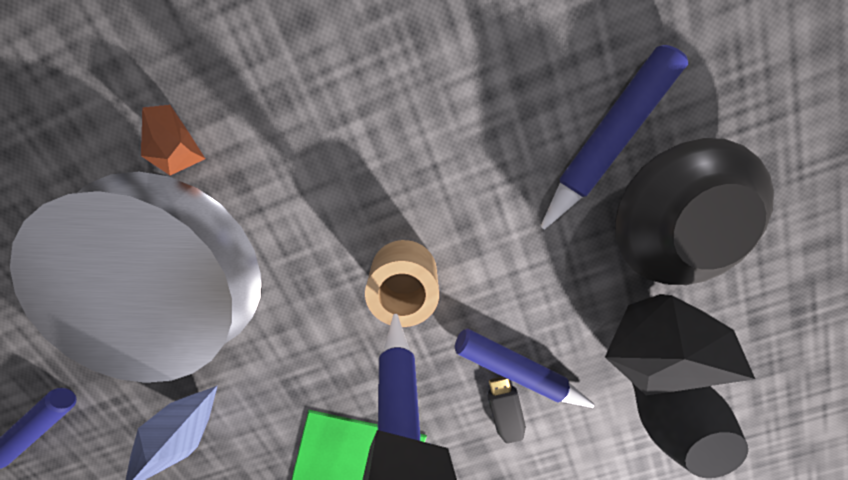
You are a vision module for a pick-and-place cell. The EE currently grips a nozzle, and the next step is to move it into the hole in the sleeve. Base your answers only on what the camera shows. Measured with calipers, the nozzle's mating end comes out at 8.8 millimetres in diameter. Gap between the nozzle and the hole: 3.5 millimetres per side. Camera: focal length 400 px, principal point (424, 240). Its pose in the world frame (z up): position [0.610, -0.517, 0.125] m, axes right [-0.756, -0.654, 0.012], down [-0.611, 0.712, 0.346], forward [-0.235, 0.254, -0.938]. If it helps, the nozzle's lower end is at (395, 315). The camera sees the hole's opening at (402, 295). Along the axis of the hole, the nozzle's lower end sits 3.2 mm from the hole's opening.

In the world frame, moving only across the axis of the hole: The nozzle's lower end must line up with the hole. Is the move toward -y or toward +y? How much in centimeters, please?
-y, 0.6 cm
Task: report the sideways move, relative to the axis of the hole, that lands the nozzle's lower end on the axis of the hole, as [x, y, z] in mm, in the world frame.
[2.2, -5.9, 0.0]
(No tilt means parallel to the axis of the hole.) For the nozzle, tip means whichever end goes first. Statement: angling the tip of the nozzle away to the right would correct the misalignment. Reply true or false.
true
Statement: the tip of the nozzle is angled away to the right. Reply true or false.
false
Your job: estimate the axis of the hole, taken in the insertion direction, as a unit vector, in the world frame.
[0.00, 0.00, -1.00]
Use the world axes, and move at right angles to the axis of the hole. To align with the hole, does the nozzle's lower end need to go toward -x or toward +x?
+x
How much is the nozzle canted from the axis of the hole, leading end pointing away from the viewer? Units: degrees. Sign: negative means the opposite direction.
-17
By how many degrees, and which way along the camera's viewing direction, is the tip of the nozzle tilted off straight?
17° toward the camera
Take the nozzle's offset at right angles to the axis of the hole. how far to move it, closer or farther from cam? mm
closer, 6 mm
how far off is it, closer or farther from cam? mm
farther, 6 mm
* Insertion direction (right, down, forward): [-0.01, -0.35, 0.94]
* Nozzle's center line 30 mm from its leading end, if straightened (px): (389, 376)
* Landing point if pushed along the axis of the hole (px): (395, 310)
